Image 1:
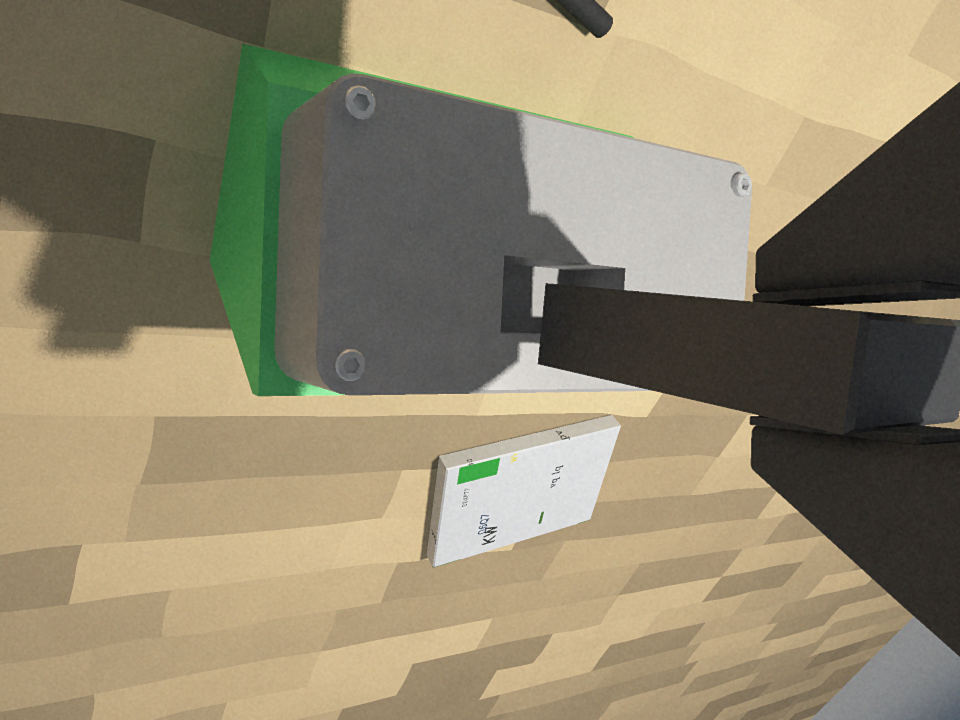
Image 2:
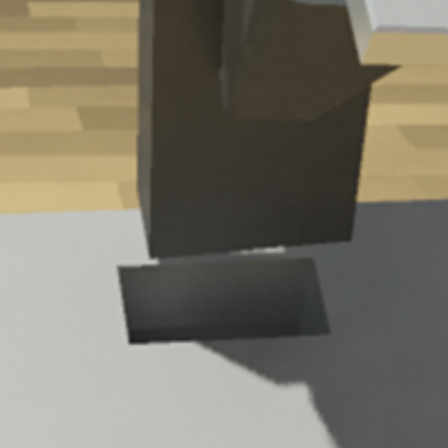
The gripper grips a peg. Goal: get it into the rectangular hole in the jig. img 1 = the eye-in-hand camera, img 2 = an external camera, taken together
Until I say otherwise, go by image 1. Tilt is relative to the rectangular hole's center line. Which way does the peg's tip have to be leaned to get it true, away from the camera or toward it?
Away
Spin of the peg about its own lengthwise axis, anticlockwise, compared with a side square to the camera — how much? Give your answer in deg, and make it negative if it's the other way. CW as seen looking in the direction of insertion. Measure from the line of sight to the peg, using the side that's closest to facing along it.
4
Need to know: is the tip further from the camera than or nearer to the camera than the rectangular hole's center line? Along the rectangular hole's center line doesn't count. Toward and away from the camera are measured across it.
Nearer
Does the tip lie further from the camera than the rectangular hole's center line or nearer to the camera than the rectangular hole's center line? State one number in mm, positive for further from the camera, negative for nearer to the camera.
-2.3
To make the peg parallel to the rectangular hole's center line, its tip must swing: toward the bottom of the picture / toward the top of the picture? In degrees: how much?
Down, 4 degrees
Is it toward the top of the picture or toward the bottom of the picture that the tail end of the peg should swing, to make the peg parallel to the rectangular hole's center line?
Up
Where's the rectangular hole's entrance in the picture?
(566, 299)
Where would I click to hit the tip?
(600, 326)
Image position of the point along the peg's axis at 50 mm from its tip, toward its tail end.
(865, 365)
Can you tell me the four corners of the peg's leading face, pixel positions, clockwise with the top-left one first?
(545, 287), (654, 296), (647, 359), (538, 358)
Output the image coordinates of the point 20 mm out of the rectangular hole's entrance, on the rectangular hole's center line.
(634, 299)
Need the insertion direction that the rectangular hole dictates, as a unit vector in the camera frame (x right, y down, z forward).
[-0.53, -0.07, 0.85]
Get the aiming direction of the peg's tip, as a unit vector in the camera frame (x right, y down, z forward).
[-0.58, -0.14, 0.80]
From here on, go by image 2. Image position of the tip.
(243, 219)
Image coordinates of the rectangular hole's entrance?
(223, 300)
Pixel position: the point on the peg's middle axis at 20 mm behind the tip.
(249, 125)
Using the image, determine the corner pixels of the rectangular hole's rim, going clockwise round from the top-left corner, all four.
(116, 265), (313, 257), (331, 334), (128, 345)
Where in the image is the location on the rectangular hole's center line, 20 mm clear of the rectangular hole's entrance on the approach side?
(240, 219)
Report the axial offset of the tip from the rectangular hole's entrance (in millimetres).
13.4 mm
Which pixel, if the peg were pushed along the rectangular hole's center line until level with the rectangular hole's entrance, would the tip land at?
(232, 273)
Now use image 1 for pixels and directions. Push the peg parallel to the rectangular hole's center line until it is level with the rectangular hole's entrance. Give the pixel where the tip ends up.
(556, 323)
